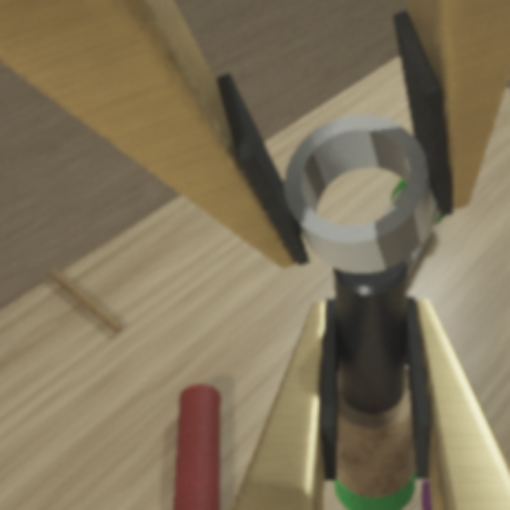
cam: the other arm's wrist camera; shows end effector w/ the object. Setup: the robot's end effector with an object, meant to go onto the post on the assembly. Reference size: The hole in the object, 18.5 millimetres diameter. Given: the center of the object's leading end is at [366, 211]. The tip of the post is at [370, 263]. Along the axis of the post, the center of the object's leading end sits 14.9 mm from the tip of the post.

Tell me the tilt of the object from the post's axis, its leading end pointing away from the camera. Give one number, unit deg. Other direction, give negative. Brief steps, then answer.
If it were straight, the object would be seen about 50° from end-on
It's seen about 28° from end-on
Its rear end leans 50 - 28 = 22° towards the camera, so its leading end points away from the camera
=> 22

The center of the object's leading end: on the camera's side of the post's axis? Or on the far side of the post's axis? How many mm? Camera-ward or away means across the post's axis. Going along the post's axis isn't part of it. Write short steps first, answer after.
Leading end at [366, 211], post at [370, 263]
Gap along the axis ≈ 14.9 mm
Pushed straight on, it lands at [367, 269]
Its miss has a component of 6.1 px towards the camera
Scale that way ≈ 3.52 px/mm
Offset = 6.1 / 3.52 = 1.7 mm
=> camera's side, 1.7 mm

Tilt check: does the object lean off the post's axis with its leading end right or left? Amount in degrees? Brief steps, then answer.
Leading end at [366, 211]
10 mm back along its center line: [357, 186]
If it were straight, that would be at [365, 168]
The difference has a component of 7.6 px left
At about 5.74 px/mm, that's 7.6 / 5.74 = 1.3 mm
Its rear end leans asin(1.3 / 10) = 7° that way, so its leading end points right
=> right, 7°
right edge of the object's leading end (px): [433, 206]
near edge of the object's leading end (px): [371, 273]
